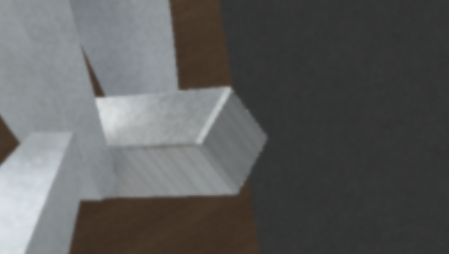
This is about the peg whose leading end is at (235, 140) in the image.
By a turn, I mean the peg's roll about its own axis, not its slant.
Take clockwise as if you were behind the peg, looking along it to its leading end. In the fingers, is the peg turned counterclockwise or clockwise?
Clockwise
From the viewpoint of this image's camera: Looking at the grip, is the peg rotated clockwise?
No
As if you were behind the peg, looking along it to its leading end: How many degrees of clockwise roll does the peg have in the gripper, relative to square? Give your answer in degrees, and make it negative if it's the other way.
21
